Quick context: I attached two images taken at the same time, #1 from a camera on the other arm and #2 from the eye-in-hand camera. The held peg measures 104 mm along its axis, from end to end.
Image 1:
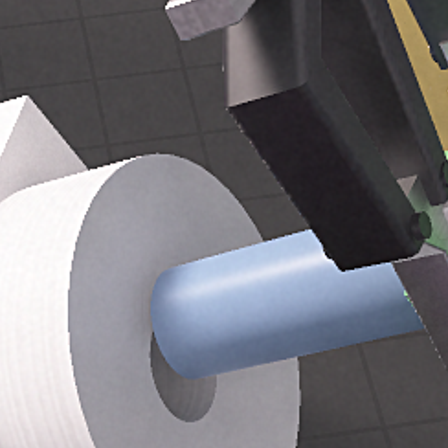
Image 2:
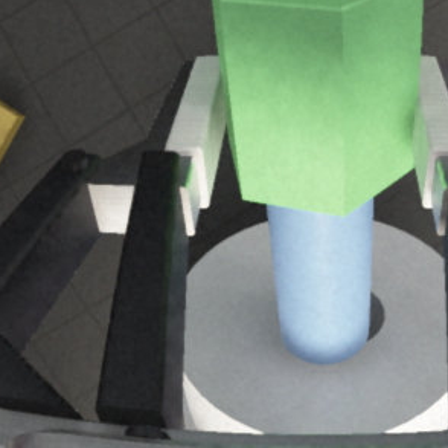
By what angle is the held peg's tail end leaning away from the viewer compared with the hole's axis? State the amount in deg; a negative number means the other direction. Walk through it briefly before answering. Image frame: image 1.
If it were straight, the held peg would be seen about 56° from end-on
It's seen about 57° from end-on
Its tail end leans 57 - 56 = 1° away from the viewer, so its tip points toward the viewer
=> 1
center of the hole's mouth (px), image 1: (184, 364)
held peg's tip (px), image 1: (184, 323)
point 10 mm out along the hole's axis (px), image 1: (223, 358)
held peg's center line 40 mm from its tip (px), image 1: (348, 282)
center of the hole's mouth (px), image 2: (341, 313)
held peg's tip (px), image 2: (324, 328)
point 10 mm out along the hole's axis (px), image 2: (342, 290)
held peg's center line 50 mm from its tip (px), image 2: (319, 193)
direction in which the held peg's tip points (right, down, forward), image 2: [0.03, 0.86, 0.51]
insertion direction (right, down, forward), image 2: [0.00, 0.88, 0.48]
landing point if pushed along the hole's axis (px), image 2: (324, 332)
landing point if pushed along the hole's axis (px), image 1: (177, 324)
